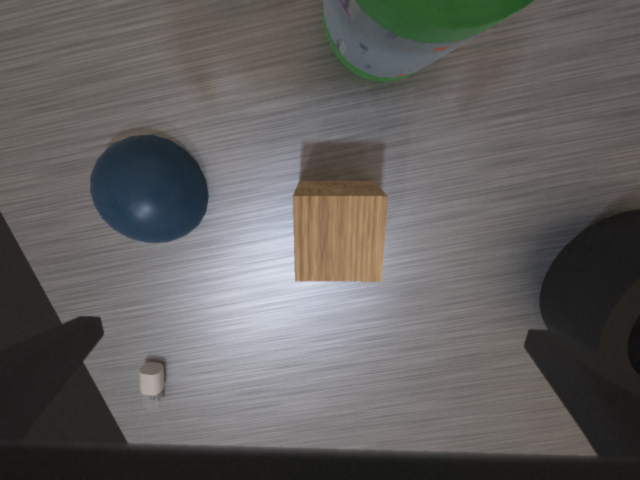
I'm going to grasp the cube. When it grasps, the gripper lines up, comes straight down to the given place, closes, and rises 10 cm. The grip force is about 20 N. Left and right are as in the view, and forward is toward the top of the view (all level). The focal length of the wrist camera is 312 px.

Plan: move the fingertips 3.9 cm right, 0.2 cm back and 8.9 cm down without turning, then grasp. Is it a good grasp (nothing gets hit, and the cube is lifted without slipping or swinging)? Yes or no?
Yes

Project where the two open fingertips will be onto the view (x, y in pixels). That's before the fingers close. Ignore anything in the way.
(288, 227) and (495, 233)

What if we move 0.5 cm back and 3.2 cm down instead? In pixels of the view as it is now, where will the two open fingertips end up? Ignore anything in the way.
(164, 285) and (468, 294)

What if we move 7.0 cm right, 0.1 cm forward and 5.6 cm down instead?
(352, 244) and (609, 252)

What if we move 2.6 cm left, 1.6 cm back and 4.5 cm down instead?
(119, 293) and (387, 301)

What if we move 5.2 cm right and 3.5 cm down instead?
(308, 267) and (608, 277)

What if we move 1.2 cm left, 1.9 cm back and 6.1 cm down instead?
(172, 282) and (409, 289)

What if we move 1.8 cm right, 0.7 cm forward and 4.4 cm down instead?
(219, 240) and (506, 249)
